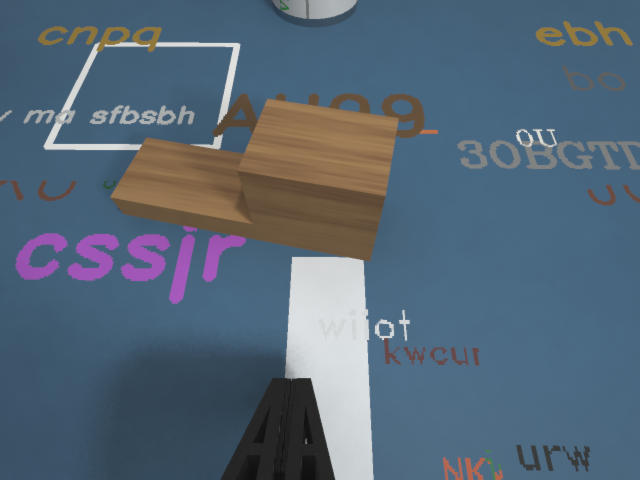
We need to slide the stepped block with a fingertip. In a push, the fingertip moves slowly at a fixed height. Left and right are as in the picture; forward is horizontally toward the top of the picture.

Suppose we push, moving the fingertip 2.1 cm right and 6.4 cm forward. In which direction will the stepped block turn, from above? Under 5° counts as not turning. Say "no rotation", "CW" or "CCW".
CCW
